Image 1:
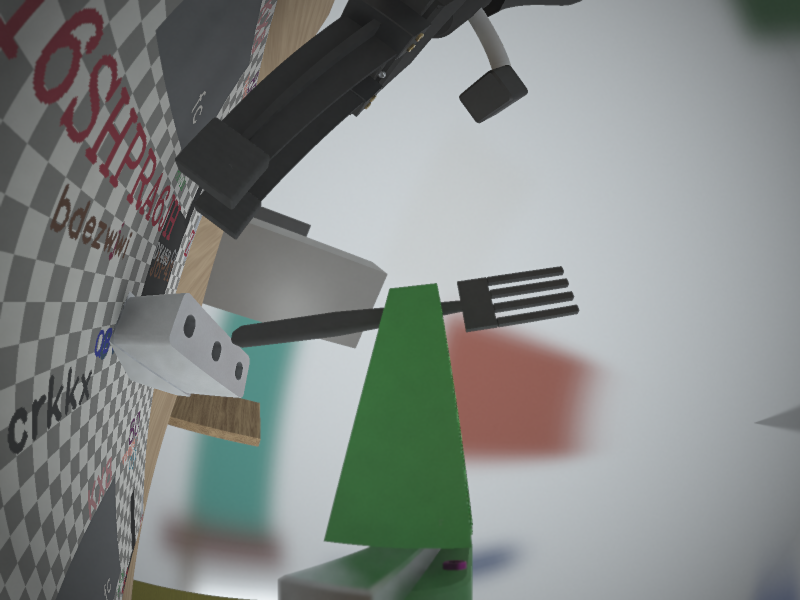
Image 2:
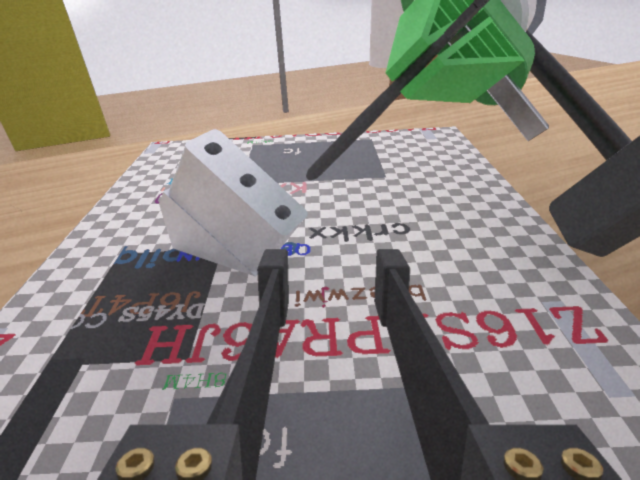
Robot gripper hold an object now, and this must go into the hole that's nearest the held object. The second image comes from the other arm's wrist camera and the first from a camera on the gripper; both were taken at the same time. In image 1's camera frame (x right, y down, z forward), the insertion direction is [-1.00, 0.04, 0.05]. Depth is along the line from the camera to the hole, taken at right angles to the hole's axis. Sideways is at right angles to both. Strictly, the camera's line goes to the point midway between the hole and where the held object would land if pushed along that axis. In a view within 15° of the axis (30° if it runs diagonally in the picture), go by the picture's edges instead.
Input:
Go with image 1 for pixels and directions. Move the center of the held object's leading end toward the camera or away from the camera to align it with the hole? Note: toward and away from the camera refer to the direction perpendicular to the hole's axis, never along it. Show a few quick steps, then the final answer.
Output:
Image 1: leading end at (234, 337), hole at (189, 326)
Image 2: leading end at (310, 176), hole at (282, 212)
Let g be the gap along the axis, d the offset away from image 1's camera, and s the offset downward in image 1
s ≈ 4.7 mm
In image 1 it looks 17.4 mm out along the axis: 0.78 g + 0.63 d - 0.01 s = 17.4
In image 2 it looks 0.4 mm across the axis (right is positive): -0.94 d - 0.35 s = 0.4
Solving: g = 24.1 mm, d = -2.2 mm
Answer: away
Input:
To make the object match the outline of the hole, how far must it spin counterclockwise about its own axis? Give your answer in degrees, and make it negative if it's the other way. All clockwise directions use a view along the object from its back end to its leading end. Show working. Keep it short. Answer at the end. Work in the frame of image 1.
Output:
Across its leading end, its midline runs from (232, 343) to (235, 331)
Matched to the hole, that would run from (232, 343) to (235, 331)
So it's rolled about 0°
Answer: 0
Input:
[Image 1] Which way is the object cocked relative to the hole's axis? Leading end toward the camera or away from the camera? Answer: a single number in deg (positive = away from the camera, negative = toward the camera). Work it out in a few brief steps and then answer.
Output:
If it were straight, the object would be seen about 59° from end-on
It's seen about 55° from end-on
Its back end leans 59 - 55 = 4° toward the camera, so its leading end points away from the camera
Answer: 4
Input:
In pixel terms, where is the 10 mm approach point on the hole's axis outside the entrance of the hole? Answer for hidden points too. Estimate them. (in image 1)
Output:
(208, 325)
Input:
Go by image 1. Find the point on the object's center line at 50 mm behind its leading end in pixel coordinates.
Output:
(358, 320)
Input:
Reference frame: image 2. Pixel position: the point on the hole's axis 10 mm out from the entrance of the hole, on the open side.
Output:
(291, 200)
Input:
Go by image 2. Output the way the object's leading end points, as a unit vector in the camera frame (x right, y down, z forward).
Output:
[-0.54, 0.43, 0.73]
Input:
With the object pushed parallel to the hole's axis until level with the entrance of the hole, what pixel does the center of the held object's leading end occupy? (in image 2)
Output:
(287, 206)
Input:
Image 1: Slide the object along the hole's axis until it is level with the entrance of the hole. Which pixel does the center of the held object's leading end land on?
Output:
(186, 337)
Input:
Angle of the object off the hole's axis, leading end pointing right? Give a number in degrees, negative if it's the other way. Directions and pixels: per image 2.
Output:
-6
